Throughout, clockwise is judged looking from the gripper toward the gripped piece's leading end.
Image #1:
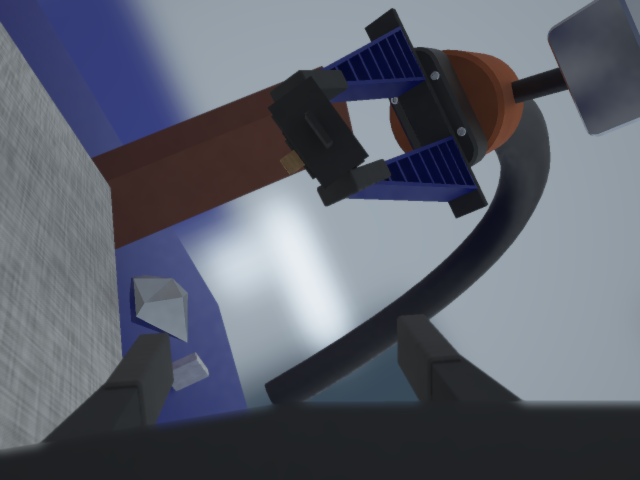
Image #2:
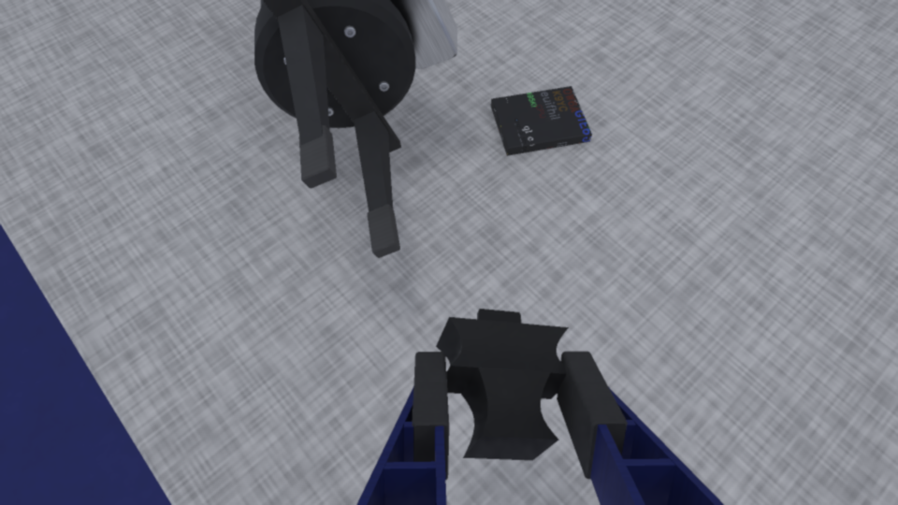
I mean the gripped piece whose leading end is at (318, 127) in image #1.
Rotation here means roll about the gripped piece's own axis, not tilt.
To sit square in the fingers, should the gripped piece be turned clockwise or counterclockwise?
counterclockwise
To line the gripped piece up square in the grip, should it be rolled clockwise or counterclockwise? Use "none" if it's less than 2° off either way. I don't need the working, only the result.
counterclockwise
